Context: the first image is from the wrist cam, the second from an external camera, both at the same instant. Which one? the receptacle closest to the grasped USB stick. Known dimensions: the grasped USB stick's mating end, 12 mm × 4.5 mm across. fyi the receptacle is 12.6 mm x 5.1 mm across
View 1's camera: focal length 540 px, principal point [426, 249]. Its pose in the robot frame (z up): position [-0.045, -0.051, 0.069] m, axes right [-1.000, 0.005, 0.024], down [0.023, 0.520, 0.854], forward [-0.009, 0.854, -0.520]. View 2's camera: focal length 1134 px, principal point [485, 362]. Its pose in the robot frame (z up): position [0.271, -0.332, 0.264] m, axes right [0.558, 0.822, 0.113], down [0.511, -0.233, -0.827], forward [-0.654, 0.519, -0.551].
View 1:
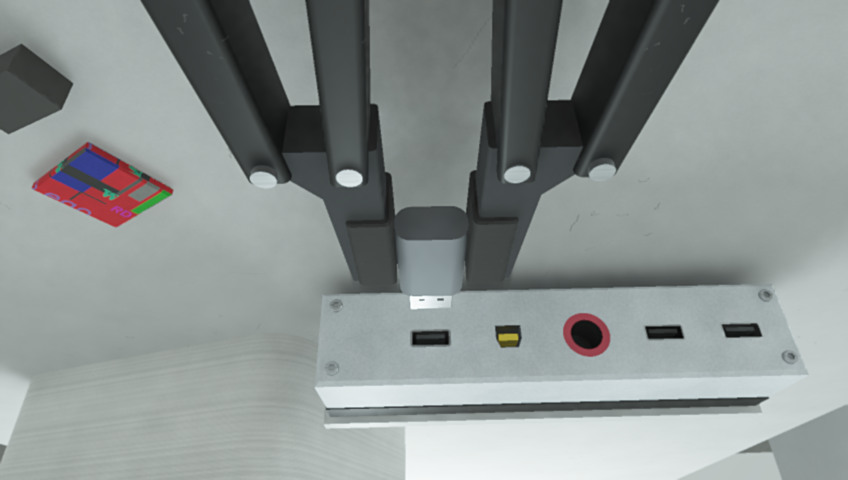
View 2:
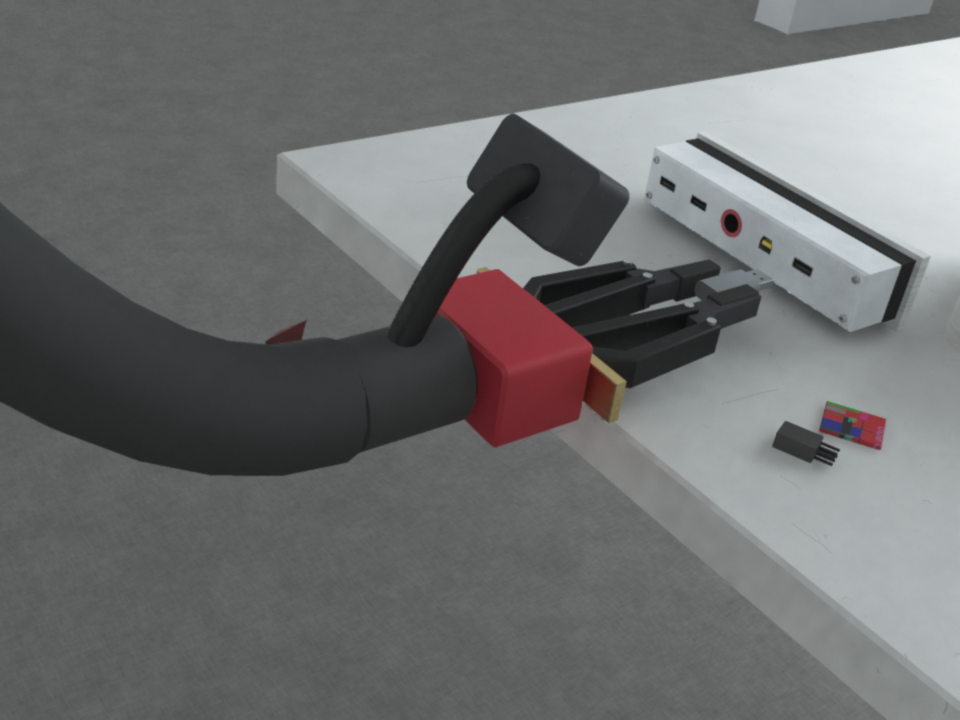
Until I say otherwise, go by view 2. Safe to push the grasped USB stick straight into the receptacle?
Yes. It's lined up and straight, so push it straight in.
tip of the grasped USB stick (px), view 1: [430, 301]
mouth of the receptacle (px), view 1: [430, 338]
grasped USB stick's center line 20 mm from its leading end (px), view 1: [431, 267]
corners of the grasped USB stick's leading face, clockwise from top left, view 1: [410, 294], [450, 293], [451, 307], [410, 308]
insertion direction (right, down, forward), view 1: [0.00, 0.52, 0.85]
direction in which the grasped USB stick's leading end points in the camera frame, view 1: [0.01, 0.52, 0.85]
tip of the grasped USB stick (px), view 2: [764, 278]
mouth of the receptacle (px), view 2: [802, 267]
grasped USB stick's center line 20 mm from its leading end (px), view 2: [736, 285]
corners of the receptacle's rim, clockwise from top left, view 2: [794, 257], [812, 268], [810, 277], [792, 265]
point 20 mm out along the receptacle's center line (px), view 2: [775, 274]
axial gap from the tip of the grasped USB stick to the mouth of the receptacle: 28.0 mm
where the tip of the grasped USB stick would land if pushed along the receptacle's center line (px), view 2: [802, 267]
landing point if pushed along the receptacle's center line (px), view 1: [430, 337]
